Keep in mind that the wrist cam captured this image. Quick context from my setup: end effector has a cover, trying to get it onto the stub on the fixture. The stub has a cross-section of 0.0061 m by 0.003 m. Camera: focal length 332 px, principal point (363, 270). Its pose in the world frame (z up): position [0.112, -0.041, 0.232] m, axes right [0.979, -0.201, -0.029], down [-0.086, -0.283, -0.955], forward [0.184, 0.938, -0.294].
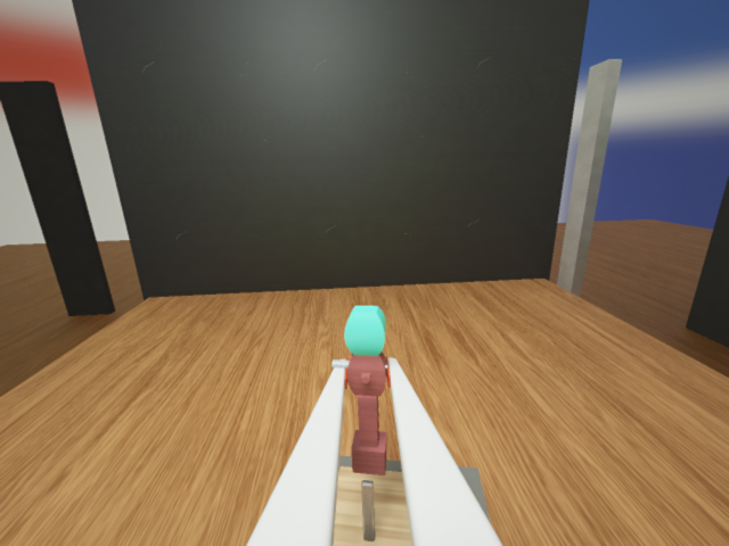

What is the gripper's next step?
Shift the cover 1.5 mm to the left. Then guide it straight on.
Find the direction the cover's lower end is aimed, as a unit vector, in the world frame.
[0.00, 0.00, -1.00]
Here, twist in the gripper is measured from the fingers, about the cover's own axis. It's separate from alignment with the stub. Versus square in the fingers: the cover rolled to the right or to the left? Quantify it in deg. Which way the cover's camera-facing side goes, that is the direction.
Left, 8°
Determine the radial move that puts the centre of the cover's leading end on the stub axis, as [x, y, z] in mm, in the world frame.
[-1.5, 0.3, 0.0]
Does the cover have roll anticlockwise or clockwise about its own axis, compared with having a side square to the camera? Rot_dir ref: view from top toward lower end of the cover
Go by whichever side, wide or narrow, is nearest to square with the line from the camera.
Clockwise
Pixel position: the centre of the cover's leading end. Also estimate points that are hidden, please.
(370, 463)
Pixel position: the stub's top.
(367, 481)
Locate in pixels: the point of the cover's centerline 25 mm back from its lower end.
(368, 420)
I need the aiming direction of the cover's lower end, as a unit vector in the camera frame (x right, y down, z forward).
[0.03, 0.96, 0.29]
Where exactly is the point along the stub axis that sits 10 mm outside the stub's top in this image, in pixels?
(366, 465)
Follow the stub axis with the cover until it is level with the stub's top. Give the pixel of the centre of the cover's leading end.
(370, 481)
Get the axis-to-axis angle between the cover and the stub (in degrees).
0°
